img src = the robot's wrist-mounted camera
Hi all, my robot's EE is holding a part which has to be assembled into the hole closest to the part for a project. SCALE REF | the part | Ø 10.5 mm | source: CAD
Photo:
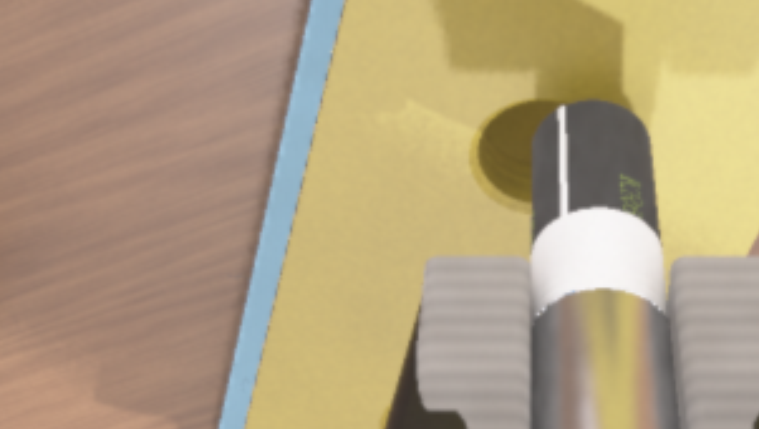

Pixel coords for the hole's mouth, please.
(542, 158)

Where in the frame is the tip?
(591, 146)

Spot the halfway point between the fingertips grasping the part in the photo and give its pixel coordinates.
(599, 299)

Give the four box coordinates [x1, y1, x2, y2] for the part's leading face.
[534, 99, 648, 191]

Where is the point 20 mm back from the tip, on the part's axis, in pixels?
(598, 301)

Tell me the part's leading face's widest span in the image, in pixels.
115

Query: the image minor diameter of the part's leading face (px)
92

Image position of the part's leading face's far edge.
(590, 191)

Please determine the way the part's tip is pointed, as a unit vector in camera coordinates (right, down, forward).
[0.00, -0.66, 0.75]

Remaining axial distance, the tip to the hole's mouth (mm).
2.4 mm

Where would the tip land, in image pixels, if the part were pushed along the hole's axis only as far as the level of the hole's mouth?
(590, 130)

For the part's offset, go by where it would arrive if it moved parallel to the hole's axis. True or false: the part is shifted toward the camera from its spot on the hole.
True

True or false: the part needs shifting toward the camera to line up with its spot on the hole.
False

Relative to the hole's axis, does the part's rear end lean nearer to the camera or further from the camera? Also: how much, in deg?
0.0°
